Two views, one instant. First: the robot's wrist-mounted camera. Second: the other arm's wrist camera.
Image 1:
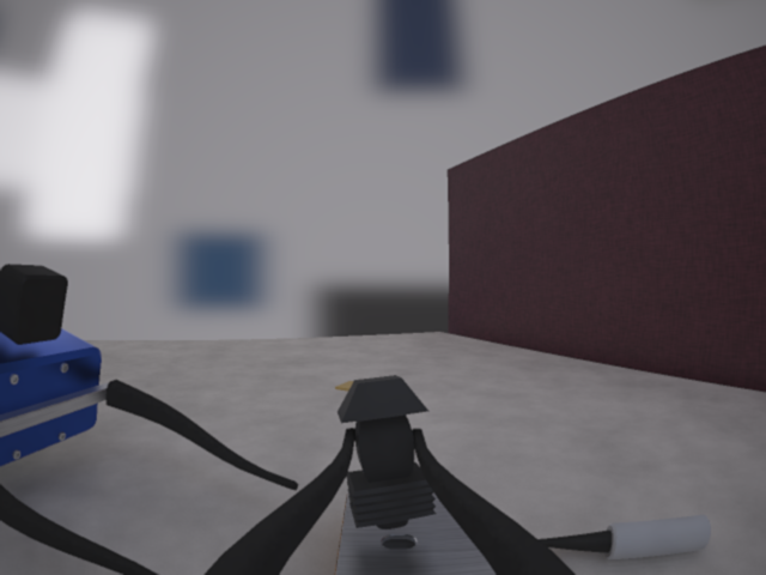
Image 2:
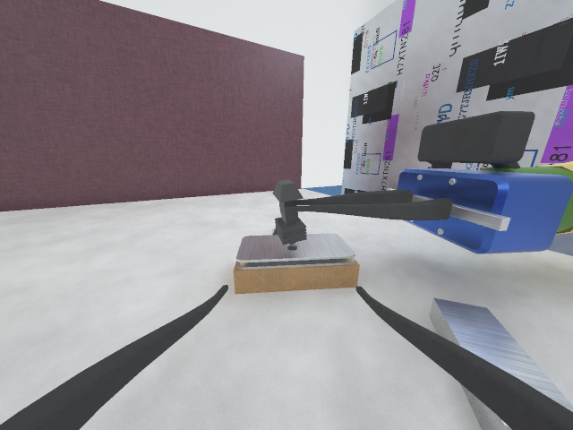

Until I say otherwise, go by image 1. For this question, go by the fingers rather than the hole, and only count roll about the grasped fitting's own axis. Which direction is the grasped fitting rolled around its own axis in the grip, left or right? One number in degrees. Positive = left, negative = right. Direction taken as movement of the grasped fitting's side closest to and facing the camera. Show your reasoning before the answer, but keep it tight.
Across its leading end, its midline runs from (376, 526) to (407, 520)
Square in the fingers, that would run from (376, 525) to (407, 522)
So it's rolled about 10° right
=> -10

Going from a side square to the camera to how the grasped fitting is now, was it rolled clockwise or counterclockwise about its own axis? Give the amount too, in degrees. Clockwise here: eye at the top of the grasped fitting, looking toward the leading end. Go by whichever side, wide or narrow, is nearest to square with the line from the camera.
counterclockwise, 9°

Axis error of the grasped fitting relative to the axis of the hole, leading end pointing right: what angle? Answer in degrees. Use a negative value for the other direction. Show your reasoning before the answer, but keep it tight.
Leading end at (392, 523)
50 mm back along its center line: (378, 389)
If it were straight, that would be at (395, 391)
The difference has a component of 16.9 px left
At about 3.09 px/mm, that's 16.9 / 3.09 = 5.5 mm
Its top leans asin(5.5 / 50) = 6° that way, so its leading end points right
=> 6

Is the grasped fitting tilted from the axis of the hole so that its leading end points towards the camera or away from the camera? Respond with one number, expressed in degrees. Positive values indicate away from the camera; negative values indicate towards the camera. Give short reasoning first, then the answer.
Leading end at (392, 523)
50 mm back along its center line: (378, 389)
If it were straight, that would be at (395, 391)
The difference has a component of 4.0 px away from the camera
At about 0.8 px/mm, that's 4.0 / 0.8 = 5.0 mm
Its top leans asin(5.0 / 50) = 6° that way, so its leading end points towards the camera
=> -6

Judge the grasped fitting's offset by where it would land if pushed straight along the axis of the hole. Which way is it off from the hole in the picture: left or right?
Left

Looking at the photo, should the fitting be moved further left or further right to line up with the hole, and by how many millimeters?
Further right, 2.6 mm

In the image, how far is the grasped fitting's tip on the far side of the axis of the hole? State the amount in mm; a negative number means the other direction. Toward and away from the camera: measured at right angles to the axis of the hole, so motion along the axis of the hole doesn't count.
1.0
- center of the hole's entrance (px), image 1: (398, 541)
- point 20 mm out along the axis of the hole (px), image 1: (400, 496)
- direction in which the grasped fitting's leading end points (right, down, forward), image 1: [0.10, 0.99, -0.10]
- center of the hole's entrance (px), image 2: (292, 247)
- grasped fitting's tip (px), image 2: (291, 240)
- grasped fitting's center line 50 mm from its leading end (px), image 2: (286, 186)
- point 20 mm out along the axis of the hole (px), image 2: (292, 226)
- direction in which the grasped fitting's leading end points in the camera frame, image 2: [0.09, 0.92, 0.38]
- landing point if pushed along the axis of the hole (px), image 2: (291, 248)
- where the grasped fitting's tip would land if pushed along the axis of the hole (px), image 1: (391, 539)

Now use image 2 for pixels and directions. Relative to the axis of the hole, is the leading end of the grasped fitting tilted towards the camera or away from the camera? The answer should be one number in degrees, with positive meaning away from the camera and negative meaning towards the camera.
7

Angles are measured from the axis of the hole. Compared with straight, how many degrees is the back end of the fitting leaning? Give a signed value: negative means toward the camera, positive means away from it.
-7°
